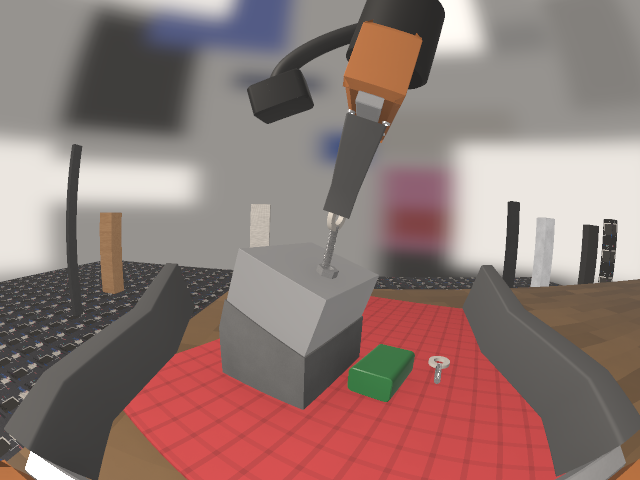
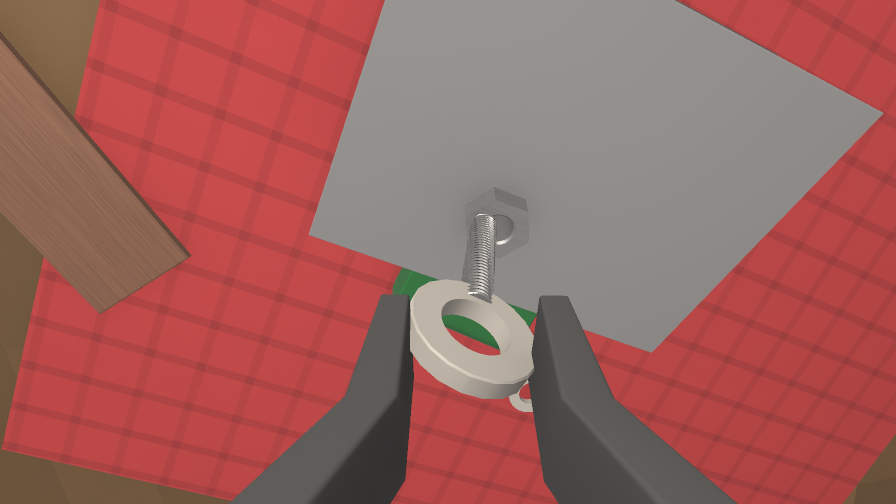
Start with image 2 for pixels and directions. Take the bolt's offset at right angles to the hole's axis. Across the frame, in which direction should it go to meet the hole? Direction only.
right

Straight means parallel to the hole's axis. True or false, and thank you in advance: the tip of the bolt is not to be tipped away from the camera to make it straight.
True

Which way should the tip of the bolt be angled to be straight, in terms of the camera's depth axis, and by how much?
Toward the camera, 6°

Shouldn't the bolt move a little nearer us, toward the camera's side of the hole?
No

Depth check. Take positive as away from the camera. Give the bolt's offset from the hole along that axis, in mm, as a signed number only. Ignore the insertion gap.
-2.9

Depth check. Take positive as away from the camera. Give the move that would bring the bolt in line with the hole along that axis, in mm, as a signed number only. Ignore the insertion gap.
+2.9

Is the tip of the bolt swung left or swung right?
It's swung right.

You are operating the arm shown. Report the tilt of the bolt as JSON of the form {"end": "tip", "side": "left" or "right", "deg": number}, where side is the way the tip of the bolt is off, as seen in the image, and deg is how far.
{"end": "tip", "side": "right", "deg": 5}

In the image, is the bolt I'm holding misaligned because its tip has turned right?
Yes
